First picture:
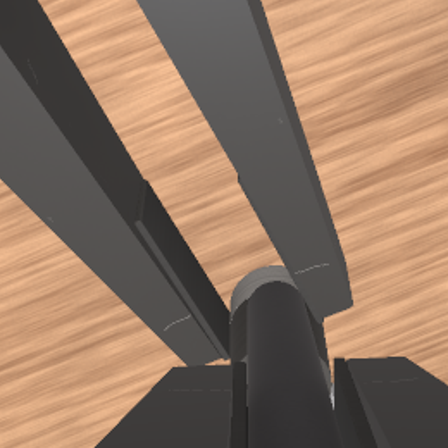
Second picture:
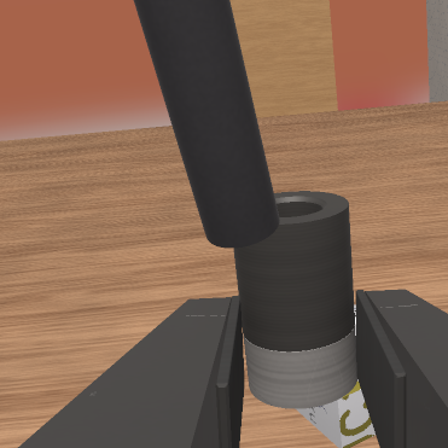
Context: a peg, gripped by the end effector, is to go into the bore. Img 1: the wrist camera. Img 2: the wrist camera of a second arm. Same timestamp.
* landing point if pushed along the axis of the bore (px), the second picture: [244, 243]
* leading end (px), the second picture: [242, 226]
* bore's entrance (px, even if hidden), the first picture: [281, 387]
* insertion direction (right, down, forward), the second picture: [0.06, 0.95, 0.32]
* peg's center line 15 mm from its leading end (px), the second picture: [217, 131]
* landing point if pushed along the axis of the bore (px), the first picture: [275, 302]
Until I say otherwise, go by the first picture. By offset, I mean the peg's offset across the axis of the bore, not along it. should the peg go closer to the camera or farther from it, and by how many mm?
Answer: farther from the camera, 19 mm
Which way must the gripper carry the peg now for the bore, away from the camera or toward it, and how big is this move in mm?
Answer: Away from the camera, 19 mm.
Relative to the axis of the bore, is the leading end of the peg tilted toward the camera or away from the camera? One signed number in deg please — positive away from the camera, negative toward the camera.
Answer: +17
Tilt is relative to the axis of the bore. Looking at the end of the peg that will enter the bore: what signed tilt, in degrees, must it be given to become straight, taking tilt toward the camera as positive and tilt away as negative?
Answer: 17°
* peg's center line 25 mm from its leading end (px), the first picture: [281, 344]
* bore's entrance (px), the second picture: [289, 206]
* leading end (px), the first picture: [276, 309]
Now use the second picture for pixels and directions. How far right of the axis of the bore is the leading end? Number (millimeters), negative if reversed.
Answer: -7
